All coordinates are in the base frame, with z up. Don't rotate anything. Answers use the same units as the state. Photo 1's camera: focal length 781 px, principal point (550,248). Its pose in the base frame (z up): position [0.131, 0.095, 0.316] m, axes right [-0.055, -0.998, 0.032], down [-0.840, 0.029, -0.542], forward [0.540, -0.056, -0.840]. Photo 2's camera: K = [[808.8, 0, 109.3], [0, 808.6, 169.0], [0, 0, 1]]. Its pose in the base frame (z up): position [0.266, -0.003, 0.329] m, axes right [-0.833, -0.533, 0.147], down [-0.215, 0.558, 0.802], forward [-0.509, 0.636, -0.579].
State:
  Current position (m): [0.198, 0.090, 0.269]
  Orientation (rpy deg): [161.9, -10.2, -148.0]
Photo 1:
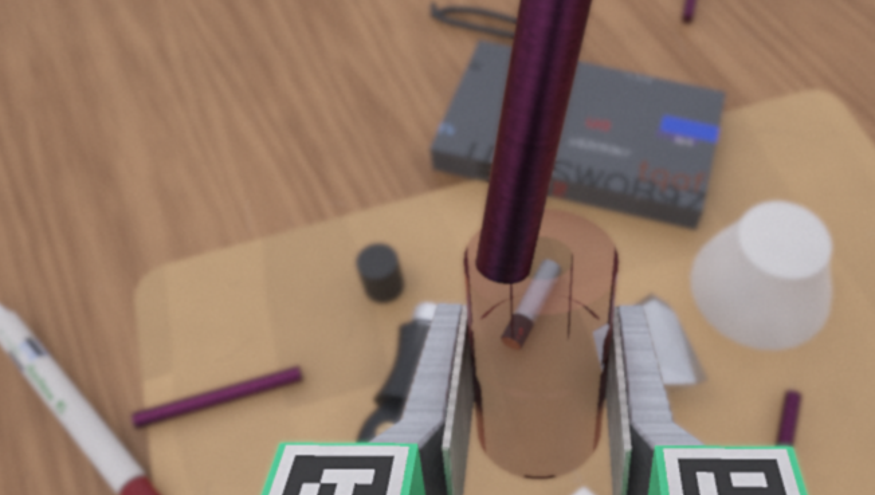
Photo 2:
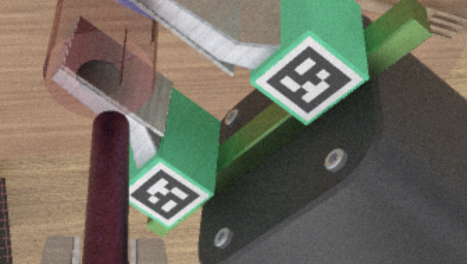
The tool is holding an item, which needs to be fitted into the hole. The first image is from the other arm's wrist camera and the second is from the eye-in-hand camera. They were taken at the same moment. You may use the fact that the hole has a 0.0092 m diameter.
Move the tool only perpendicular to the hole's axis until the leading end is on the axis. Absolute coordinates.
[0.204, 0.085, 0.267]
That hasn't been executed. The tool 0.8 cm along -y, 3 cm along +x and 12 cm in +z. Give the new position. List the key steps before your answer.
Now at [0.198, 0.090, 0.269]
Move by [0.030, -0.008, 0.120]
x: 0.198 + 0.030 = 0.228
y: 0.090 - 0.008 = 0.082
z: 0.269 + 0.120 = 0.389
=> [0.228, 0.082, 0.389]
